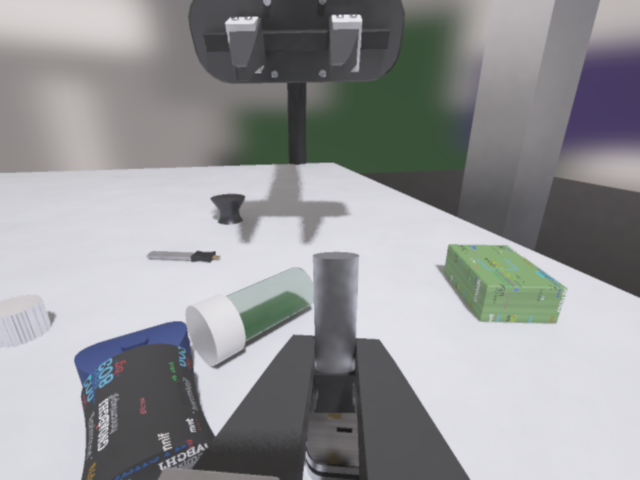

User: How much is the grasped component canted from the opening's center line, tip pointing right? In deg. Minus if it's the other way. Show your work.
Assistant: Tip at (334, 417)
50 mm back along its center line: (335, 280)
If it were straight, that would be at (339, 277)
The difference has a component of 3.1 px left
At about 3.87 px/mm, that's 3.1 / 3.87 = 0.8 mm
Its top leans asin(0.8 / 50) = 1° that way, so its tip points right
Final answer: 1
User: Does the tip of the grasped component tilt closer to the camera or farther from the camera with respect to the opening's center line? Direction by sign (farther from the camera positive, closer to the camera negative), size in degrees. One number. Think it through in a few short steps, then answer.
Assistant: Tip at (334, 417)
50 mm back along its center line: (335, 280)
If it were straight, that would be at (339, 277)
The difference has a component of 3.2 px closer to the camera
At about 1.84 px/mm, that's 3.2 / 1.84 = 1.7 mm
Its top leans asin(1.7 / 50) = 2° that way, so its tip points farther from the camera
Final answer: 2
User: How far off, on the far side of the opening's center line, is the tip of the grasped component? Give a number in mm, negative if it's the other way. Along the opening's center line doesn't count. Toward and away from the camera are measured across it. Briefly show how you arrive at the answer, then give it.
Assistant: Tip at (334, 417), opening at (344, 430)
Gap along the axis ≈ 7.6 mm
Pushed straight in, it lands at (334, 435)
Its miss has a component of 6.1 px closer to the camera
Scale that way ≈ 2.83 px/mm
Offset = 6.1 / 2.83 = 2.2 mm
Final answer: -2.2
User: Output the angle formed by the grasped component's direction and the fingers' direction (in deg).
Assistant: 88
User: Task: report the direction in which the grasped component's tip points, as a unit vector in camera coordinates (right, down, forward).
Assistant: [0.02, 0.92, 0.38]
